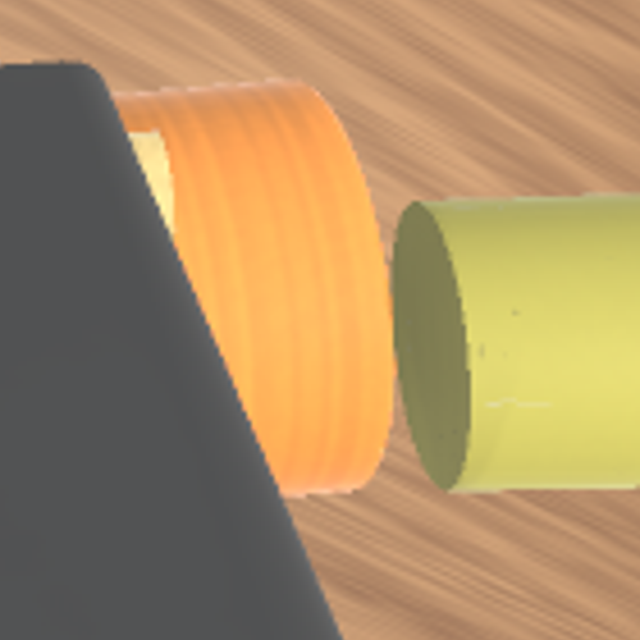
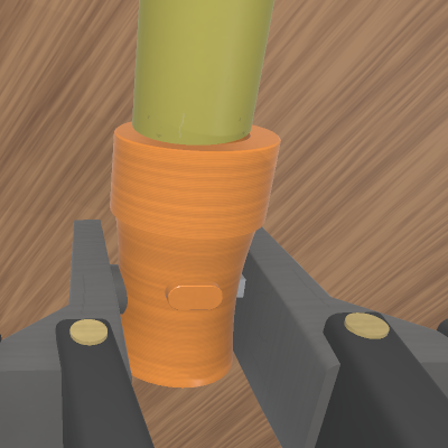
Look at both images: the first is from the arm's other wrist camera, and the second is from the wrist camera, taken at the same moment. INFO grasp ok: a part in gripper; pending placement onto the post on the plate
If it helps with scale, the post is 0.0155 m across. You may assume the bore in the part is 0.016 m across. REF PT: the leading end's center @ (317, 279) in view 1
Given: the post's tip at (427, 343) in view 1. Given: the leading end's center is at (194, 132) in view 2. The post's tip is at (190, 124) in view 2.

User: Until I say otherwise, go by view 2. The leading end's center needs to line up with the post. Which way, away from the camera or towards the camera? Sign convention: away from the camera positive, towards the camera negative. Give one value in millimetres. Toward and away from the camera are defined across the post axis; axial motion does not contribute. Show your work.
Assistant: View 2: leading end at (194, 132), post at (190, 124)
View 1: leading end at (317, 279), post at (427, 343)
Let g be the gap along the axis, d the offset away from view 2's camera, and s the offset to the right in view 2
s ≈ 0.7 mm
In view 2 it looks 1.1 mm out along the axis: 0.95 g - 0.31 d = 1.1
In view 1 it looks 5.8 mm out along the axis: 0.97 g + 0.21 d + 0.13 s = 5.8
Solving: g = 4.0 mm, d = 8.7 mm
Answer: -8.7
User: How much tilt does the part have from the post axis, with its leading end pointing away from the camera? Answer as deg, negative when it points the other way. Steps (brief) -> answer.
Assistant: Leading end at (194, 132)
30 mm back along its center line: (173, 302)
If it were straight, that would be at (175, 291)
The difference has a component of 12.5 px towards the camera
At about 3.27 px/mm, that's 12.5 / 3.27 = 3.8 mm
Its back end leans asin(3.8 / 30) = 7° that way, so its leading end points away from the camera
Answer: 7
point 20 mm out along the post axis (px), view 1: (59, 352)
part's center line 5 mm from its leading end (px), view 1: (235, 287)
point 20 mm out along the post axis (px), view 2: (175, 250)
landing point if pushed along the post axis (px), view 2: (197, 105)
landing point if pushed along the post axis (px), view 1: (386, 277)
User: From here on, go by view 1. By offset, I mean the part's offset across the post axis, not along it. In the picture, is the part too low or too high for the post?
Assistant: It's too high in the picture.
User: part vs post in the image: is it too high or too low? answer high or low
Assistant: high
